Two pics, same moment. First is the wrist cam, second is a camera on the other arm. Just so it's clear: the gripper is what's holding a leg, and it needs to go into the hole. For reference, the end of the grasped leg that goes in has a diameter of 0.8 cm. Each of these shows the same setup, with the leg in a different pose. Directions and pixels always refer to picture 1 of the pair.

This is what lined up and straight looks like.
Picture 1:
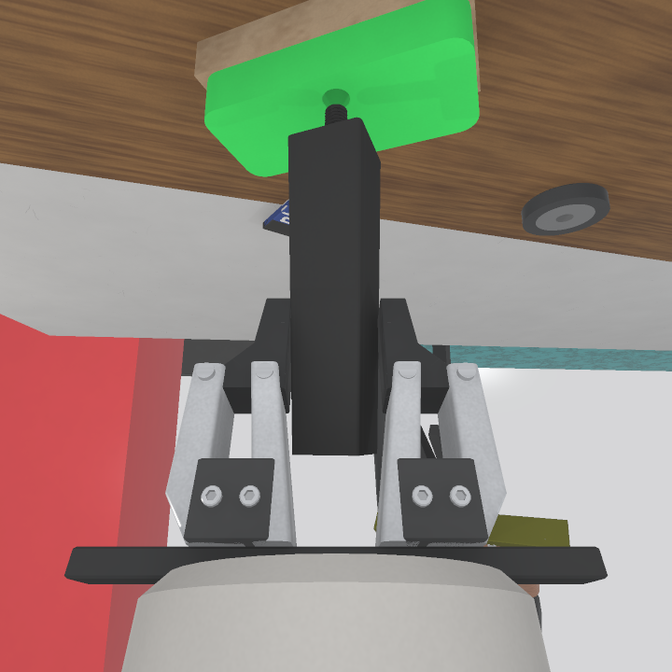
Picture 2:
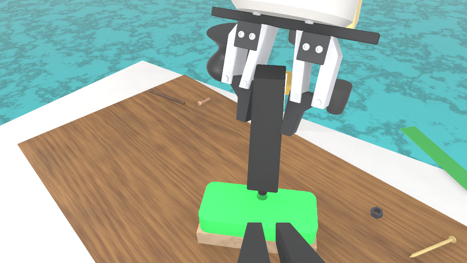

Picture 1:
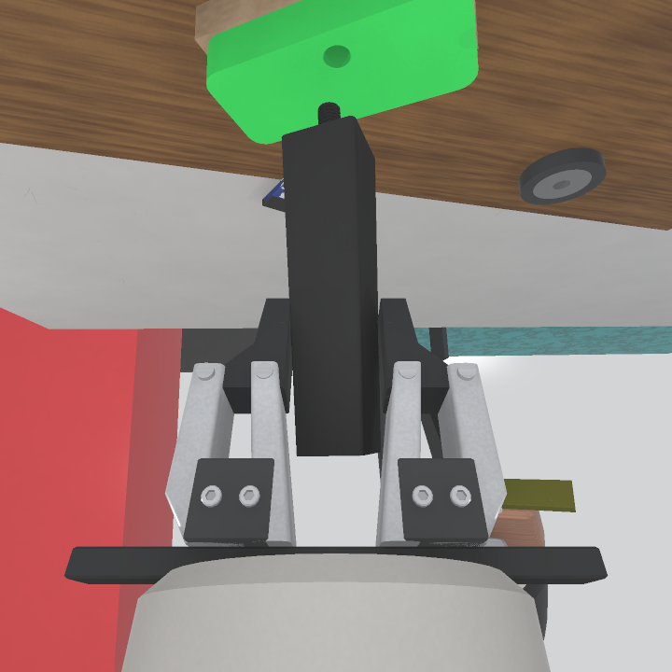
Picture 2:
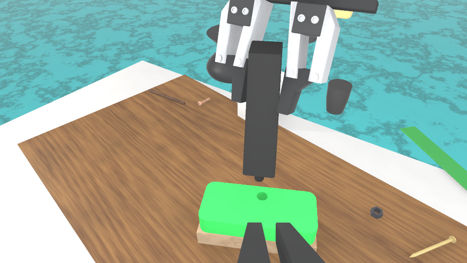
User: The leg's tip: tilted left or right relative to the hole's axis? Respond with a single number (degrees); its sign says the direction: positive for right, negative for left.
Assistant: 0.0

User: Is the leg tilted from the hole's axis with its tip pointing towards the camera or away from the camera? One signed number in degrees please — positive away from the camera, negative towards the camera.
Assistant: 0.0

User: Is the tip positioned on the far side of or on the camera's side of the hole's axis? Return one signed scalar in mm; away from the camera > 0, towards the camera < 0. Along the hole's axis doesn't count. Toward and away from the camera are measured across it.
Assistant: 1
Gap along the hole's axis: 21 mm
